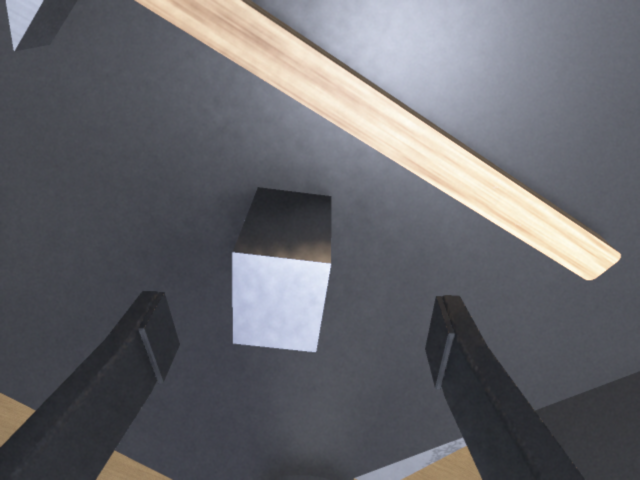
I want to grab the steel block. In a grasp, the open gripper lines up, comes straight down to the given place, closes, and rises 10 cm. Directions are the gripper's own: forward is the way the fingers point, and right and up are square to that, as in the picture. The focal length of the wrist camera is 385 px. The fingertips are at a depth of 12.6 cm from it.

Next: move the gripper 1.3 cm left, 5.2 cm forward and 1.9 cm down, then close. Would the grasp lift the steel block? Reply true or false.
true

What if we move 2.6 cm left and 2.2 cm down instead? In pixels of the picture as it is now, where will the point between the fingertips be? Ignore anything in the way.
[229, 364]

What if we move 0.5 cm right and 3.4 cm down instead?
[317, 386]
